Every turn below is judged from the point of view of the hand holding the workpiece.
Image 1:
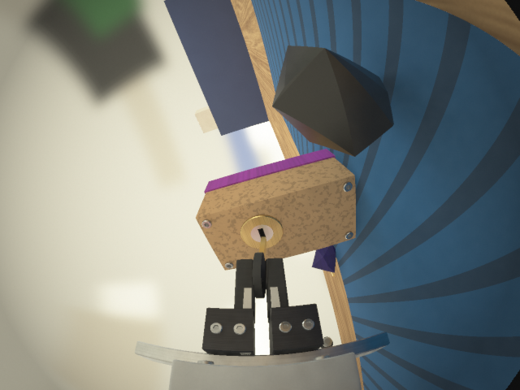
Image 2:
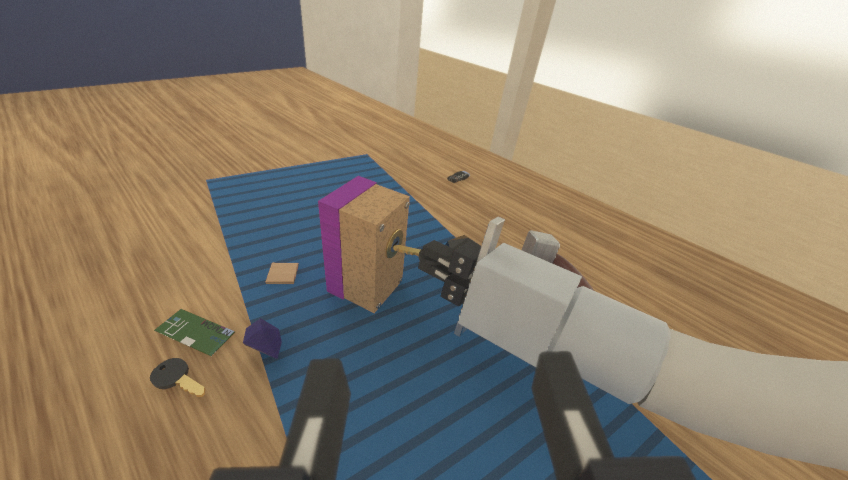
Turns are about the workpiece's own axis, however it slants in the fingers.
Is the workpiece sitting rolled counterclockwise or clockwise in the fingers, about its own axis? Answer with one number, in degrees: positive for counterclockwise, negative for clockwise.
+5
